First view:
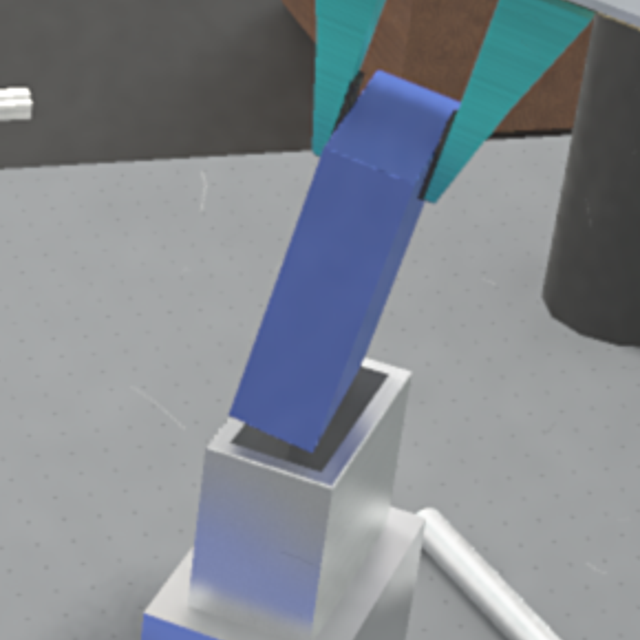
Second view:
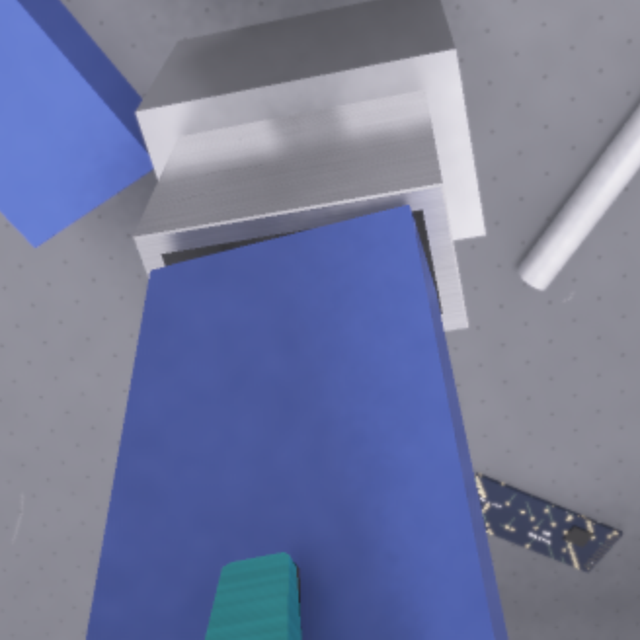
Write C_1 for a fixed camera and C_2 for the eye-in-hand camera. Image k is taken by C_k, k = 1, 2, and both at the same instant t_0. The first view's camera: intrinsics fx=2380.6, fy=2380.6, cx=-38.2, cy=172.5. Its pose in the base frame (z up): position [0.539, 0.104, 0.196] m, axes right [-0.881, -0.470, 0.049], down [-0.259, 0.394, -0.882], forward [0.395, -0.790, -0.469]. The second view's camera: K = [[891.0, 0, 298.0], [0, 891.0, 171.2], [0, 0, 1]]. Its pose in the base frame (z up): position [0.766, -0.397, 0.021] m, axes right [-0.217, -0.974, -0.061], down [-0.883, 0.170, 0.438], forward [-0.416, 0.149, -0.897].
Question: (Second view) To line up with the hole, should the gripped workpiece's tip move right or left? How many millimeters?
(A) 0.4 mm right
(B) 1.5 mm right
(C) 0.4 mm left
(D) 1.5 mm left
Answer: B
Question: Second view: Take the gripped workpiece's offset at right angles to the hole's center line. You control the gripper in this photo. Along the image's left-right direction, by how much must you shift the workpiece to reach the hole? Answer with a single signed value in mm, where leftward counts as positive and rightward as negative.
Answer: -1.5 mm
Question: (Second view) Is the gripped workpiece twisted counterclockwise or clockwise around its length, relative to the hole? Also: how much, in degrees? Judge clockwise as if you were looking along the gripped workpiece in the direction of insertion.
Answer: counterclockwise, 4°
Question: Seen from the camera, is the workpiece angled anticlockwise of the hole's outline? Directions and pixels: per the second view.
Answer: Yes
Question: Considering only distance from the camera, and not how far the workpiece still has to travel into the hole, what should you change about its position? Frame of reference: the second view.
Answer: Move it farther from the camera
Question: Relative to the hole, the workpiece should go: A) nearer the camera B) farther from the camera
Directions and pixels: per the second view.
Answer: B
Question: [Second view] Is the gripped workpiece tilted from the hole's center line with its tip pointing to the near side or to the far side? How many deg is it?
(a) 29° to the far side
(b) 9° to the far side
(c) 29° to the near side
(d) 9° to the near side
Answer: d
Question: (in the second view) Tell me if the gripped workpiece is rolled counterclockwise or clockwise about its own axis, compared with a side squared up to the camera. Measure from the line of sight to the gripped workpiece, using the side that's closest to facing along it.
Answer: counterclockwise
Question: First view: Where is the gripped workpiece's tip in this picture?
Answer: (297, 387)
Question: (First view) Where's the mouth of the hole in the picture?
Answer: (311, 407)
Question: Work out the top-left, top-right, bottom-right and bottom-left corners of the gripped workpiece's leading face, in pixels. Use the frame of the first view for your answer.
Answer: (284, 325), (364, 360), (312, 453), (227, 416)
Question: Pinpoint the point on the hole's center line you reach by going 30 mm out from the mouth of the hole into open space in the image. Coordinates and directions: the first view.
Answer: (326, 301)
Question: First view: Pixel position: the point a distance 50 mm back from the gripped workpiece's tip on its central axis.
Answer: (361, 216)
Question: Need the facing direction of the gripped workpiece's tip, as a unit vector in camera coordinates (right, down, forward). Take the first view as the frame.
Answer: [-0.22, 0.84, 0.50]
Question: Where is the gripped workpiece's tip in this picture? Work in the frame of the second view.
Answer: (295, 279)
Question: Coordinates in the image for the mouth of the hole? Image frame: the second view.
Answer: (302, 284)
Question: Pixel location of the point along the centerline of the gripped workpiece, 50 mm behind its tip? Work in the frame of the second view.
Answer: (300, 529)
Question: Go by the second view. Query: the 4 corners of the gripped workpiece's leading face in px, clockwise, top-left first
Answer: (150, 269), (409, 203), (435, 290), (193, 347)
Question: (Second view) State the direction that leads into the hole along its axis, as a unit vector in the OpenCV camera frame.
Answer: [0.06, -0.44, 0.90]
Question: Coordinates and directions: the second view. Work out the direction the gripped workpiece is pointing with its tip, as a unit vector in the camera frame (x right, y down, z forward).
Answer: [-0.02, -0.58, 0.81]
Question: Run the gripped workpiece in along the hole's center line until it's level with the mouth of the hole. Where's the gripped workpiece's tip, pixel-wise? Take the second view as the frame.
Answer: (296, 266)
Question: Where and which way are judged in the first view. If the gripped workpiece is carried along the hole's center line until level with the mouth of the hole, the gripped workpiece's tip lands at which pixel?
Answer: (295, 403)
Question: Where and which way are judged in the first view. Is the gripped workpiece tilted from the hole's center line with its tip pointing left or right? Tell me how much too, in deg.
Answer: left, 11°
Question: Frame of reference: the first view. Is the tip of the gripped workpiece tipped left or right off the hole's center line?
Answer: left
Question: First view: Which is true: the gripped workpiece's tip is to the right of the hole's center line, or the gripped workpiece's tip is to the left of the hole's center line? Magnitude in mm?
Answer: left, 4.0 mm
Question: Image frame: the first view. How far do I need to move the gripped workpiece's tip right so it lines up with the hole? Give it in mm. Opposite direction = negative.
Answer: 4.0
